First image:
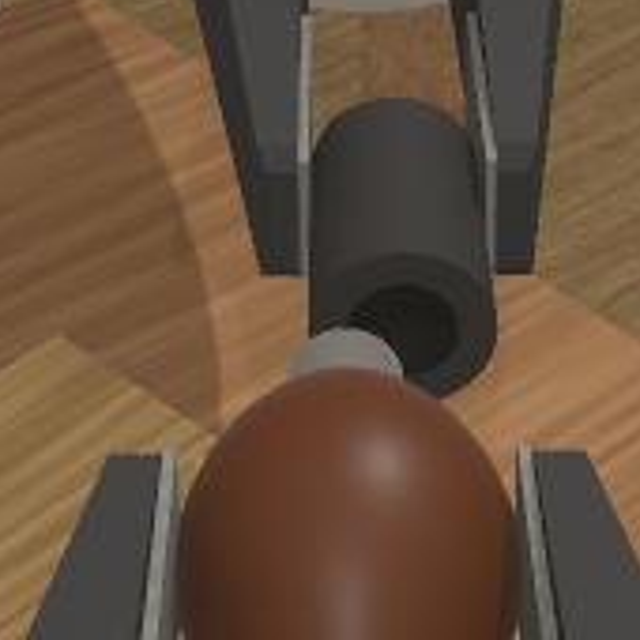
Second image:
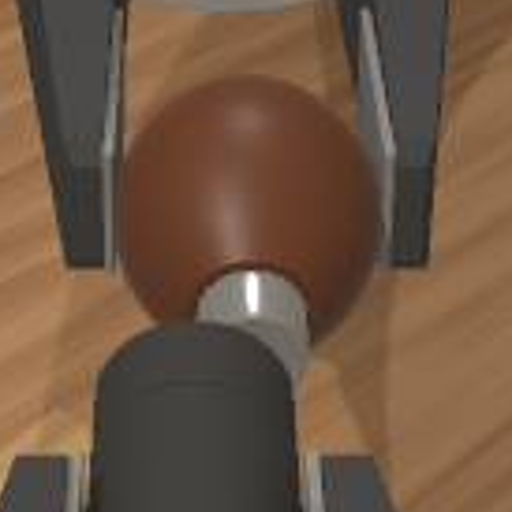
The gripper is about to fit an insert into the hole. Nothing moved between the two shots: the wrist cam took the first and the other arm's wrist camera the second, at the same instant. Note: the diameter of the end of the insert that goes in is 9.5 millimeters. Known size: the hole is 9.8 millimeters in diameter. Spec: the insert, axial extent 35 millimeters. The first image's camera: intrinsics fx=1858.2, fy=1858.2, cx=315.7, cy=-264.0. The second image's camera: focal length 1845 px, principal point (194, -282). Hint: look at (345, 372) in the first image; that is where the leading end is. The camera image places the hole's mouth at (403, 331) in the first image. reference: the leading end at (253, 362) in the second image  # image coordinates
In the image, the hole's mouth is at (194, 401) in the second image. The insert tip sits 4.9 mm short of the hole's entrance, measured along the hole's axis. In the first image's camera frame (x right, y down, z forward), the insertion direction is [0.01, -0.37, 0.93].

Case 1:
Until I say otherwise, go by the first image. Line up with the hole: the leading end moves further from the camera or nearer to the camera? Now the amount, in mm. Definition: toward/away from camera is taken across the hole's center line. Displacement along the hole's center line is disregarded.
0 mm
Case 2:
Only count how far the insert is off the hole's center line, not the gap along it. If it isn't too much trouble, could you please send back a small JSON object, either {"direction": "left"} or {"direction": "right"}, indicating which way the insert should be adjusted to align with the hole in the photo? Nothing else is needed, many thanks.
{"direction": "right"}
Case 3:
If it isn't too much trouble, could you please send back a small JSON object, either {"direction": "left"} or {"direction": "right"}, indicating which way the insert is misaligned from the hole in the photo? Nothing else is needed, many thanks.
{"direction": "left"}
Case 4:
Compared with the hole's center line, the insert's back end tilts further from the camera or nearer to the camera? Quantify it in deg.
0°
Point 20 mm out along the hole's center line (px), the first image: (413, 507)
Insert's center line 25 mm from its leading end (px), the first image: (348, 614)
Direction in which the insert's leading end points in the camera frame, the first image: [0.01, -0.37, 0.93]
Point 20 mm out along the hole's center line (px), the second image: (194, 248)
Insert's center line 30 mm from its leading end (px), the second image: (244, 157)
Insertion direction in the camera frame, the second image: [0.00, 0.36, -0.93]
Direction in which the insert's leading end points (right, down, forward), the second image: [0.00, 0.36, -0.93]
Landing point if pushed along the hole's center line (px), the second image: (255, 403)
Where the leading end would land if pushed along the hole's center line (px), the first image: (344, 333)
